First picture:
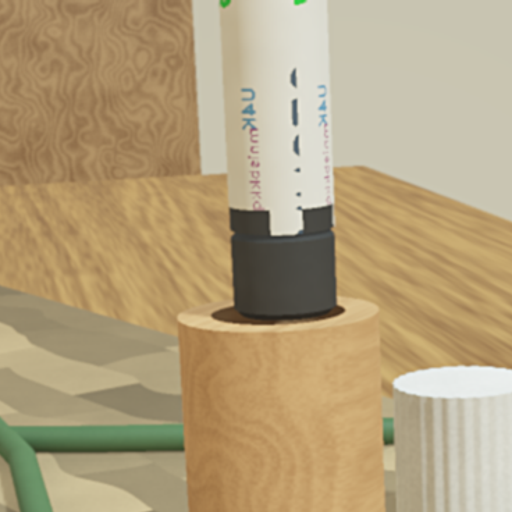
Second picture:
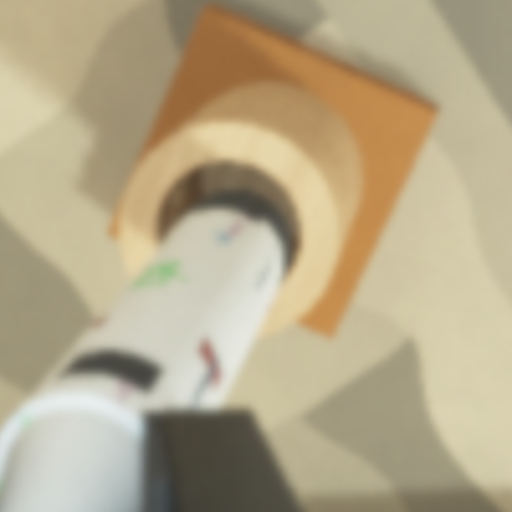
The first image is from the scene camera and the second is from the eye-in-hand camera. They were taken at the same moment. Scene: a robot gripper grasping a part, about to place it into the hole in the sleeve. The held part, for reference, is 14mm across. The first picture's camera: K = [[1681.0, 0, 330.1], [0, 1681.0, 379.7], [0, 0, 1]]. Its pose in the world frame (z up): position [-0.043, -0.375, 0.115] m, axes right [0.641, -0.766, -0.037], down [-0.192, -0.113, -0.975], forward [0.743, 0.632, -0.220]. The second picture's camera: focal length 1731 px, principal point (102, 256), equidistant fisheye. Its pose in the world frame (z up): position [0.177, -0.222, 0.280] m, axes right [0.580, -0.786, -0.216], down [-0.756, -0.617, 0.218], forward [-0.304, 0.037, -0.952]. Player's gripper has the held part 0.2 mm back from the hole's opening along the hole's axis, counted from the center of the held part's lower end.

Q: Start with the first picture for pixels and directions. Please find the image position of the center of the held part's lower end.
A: (285, 312)

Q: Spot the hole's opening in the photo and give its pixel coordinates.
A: (278, 312)

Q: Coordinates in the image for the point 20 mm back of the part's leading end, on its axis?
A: (279, 163)

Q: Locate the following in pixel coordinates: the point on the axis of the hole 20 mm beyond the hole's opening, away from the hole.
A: (271, 164)

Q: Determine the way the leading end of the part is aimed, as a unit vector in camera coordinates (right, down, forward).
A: [0.03, 0.97, 0.22]

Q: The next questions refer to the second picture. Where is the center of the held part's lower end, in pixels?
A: (237, 242)

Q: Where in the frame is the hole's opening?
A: (228, 232)

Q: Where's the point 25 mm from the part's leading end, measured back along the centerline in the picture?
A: (205, 291)

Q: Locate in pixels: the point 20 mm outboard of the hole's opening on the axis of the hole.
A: (202, 269)

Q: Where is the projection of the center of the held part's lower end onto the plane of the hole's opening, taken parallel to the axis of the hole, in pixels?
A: (237, 242)

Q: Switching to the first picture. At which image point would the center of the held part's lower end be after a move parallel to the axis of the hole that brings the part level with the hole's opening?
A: (285, 313)

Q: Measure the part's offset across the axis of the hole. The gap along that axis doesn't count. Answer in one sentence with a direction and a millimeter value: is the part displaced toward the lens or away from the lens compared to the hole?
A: It is displaced 1.2 mm toward the lens.

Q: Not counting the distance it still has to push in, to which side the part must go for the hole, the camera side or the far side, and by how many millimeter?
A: To the far side, 1.2 mm.

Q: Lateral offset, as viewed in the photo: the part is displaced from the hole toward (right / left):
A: Right

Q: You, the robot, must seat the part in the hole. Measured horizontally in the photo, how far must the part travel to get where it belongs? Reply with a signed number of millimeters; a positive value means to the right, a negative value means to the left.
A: -1.0 mm
